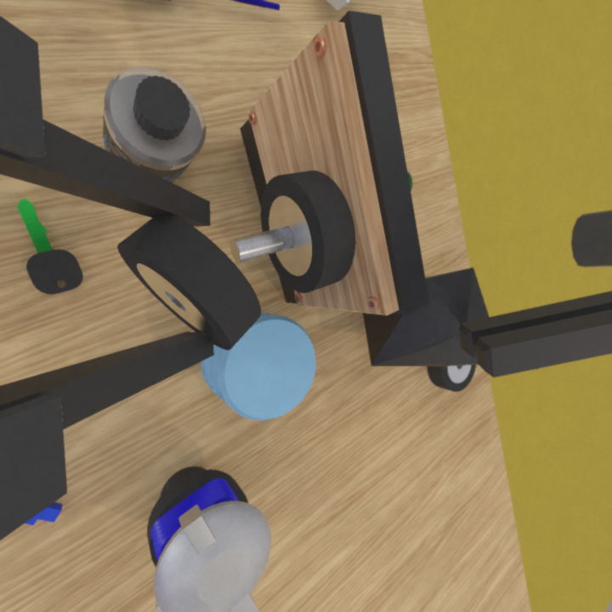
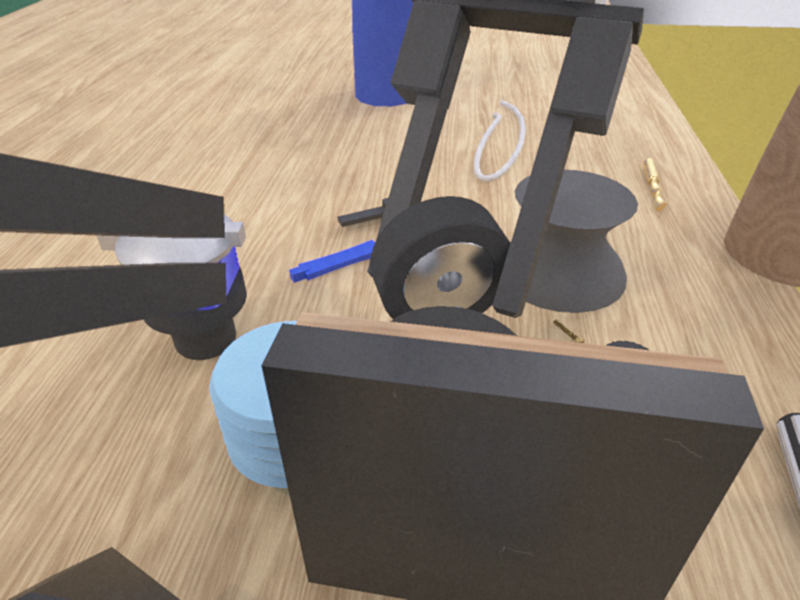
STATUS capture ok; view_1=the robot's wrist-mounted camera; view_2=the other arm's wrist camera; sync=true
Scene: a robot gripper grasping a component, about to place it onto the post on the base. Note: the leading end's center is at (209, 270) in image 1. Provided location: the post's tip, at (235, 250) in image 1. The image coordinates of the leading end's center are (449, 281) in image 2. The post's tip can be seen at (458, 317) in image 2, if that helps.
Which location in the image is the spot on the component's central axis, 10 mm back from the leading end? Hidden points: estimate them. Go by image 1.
(190, 288)
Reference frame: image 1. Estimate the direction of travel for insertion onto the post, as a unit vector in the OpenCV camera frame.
[0.81, -0.31, 0.49]
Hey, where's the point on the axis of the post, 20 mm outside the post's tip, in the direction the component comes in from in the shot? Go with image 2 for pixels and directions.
(463, 283)
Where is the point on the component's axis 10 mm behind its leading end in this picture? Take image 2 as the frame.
(441, 265)
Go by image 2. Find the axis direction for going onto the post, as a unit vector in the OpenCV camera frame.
[-0.17, 0.62, -0.77]
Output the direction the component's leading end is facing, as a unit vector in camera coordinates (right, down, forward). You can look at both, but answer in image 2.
[0.27, 0.66, -0.70]
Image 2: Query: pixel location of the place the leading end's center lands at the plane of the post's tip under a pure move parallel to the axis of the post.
(445, 305)
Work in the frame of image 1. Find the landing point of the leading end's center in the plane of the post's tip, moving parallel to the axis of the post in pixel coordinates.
(242, 261)
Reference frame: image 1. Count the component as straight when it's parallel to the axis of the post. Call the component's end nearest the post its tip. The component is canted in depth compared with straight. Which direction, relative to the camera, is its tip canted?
Away from the camera
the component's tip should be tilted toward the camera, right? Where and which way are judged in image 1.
yes
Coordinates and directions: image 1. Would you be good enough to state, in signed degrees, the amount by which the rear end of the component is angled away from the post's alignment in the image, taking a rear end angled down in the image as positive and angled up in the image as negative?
+26°
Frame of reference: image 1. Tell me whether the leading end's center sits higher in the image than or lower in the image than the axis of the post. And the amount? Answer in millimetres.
lower, 4.9 mm
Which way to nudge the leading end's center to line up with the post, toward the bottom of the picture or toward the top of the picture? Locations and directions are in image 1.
up
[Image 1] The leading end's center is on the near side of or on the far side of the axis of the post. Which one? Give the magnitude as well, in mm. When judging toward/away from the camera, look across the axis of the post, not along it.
near side, 4.8 mm
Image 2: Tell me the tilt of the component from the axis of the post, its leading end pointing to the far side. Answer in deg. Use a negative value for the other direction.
2
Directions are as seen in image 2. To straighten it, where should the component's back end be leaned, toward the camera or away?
It should be leaned away from the camera.
